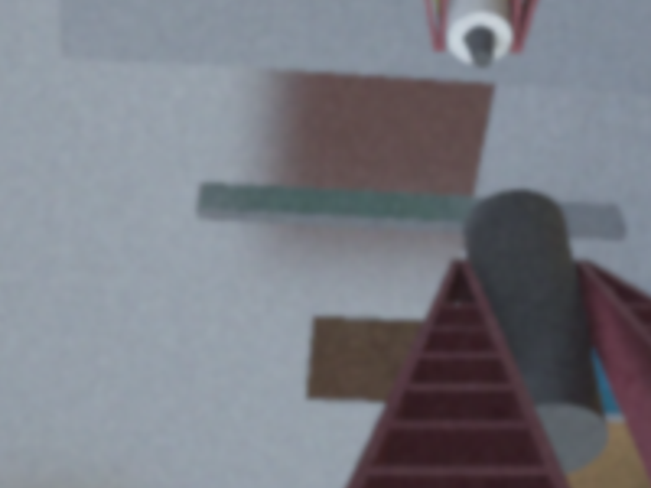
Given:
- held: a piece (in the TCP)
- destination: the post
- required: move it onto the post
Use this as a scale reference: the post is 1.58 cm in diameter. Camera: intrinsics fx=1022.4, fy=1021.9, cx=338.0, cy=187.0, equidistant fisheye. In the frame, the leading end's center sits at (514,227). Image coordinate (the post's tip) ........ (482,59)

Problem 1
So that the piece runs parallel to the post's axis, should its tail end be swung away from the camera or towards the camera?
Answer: Away
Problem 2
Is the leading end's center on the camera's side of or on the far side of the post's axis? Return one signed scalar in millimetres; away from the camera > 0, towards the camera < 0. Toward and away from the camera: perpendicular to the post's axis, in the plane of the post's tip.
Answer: -0.5
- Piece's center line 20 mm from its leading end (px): (526,306)
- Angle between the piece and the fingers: 26 degrees
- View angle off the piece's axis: 43 degrees
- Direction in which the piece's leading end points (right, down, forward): [0.02, -0.64, 0.77]
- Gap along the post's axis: 51.1 mm
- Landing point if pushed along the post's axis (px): (489,56)
